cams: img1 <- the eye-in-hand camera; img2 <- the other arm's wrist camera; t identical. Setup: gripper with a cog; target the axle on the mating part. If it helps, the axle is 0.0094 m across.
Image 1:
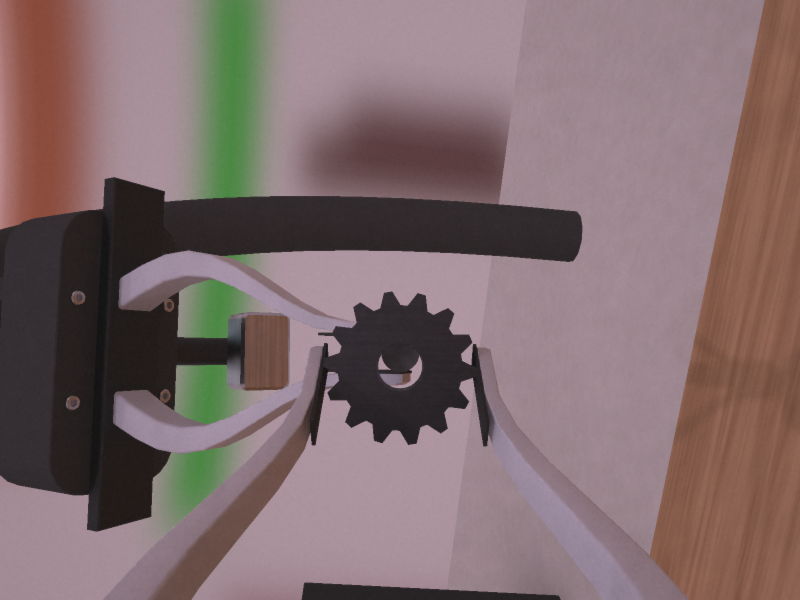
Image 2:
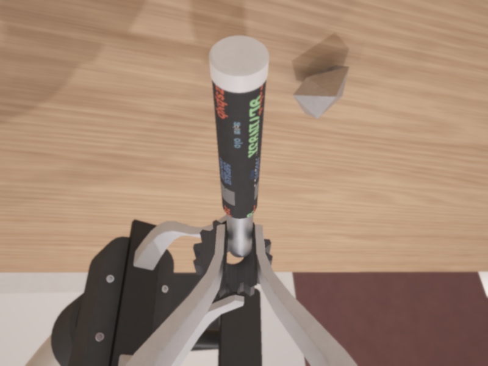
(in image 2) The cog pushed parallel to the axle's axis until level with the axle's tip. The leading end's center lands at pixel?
[232, 246]
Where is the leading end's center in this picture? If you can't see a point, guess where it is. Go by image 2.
[232, 251]
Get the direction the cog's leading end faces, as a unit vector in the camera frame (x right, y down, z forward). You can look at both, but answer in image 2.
[0.01, -0.54, -0.84]
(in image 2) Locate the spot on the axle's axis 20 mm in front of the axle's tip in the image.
[240, 264]
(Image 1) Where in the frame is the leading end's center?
[400, 366]
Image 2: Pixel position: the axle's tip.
[240, 246]
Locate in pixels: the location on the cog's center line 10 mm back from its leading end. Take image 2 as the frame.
[233, 260]
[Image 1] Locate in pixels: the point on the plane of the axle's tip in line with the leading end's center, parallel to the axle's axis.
[400, 365]
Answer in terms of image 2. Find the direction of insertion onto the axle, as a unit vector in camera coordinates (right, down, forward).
[0.01, -0.54, -0.84]
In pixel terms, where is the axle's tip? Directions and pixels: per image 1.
[400, 353]
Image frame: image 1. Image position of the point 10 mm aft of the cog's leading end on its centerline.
[400, 367]
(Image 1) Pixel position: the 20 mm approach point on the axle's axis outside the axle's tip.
[400, 353]
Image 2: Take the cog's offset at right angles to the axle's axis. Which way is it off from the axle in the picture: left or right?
Left
